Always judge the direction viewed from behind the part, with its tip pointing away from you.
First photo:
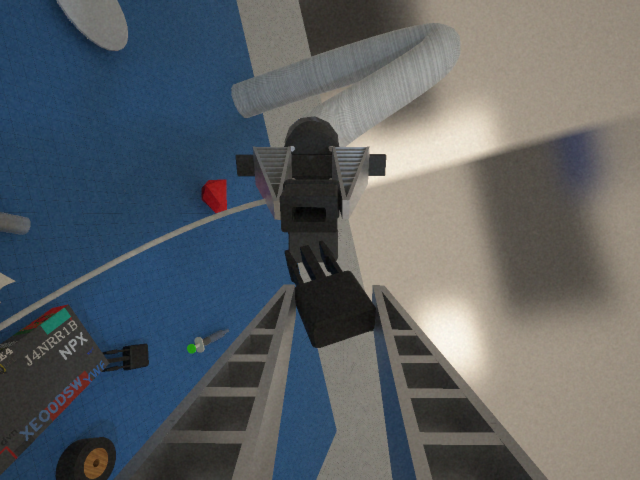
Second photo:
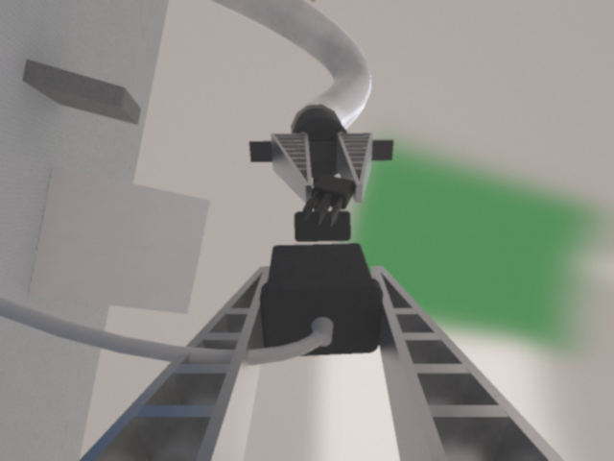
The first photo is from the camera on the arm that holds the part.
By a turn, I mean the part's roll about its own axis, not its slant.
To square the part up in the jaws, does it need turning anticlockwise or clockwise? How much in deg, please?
6° clockwise
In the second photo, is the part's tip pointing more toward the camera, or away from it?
Toward
